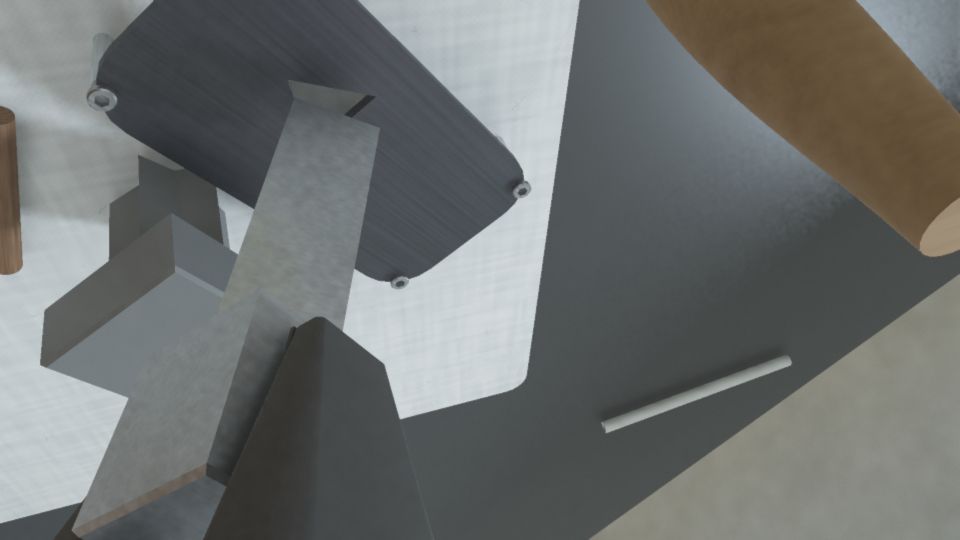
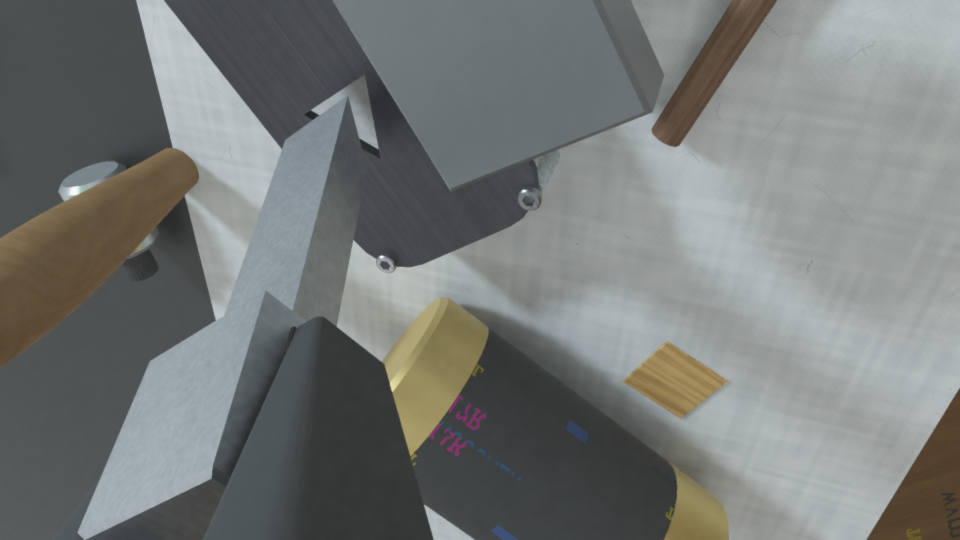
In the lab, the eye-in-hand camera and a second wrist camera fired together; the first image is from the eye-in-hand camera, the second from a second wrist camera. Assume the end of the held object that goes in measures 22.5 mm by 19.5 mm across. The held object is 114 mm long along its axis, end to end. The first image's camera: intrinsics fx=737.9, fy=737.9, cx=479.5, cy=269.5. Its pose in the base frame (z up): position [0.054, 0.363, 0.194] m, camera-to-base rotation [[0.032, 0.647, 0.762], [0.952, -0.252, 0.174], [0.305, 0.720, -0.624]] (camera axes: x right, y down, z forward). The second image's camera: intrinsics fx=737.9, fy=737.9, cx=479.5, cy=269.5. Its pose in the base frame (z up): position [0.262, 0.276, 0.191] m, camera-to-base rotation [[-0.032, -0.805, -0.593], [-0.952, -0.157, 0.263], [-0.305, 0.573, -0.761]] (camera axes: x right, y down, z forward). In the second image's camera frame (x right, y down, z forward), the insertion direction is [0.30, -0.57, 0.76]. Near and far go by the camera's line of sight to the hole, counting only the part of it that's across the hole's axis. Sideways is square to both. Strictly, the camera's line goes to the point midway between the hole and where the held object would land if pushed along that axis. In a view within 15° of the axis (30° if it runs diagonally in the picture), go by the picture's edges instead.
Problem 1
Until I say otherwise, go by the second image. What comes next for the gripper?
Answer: Swing the held object's back end 17° up in the image and 9° away from the camera, pivoting on its tip. Then push it straight in.
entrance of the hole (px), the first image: x=325, y=110
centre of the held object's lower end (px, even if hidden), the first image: x=331, y=131
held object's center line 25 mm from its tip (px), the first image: x=315, y=188
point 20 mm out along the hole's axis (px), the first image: x=339, y=156
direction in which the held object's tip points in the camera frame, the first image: [0.00, -0.68, 0.73]
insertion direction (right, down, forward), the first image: [-0.30, -0.72, 0.62]
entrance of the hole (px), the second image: x=349, y=117
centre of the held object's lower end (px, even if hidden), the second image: x=334, y=133
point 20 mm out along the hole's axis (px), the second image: x=314, y=150
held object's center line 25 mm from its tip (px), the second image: x=318, y=191
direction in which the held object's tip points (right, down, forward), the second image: [0.00, -0.68, 0.73]
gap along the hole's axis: 9.8 mm
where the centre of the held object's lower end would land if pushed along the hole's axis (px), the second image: x=350, y=118
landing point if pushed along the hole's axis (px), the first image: x=324, y=109
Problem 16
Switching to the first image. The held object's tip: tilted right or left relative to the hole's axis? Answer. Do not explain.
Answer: right
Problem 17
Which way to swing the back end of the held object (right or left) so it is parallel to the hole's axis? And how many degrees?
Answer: 17° right
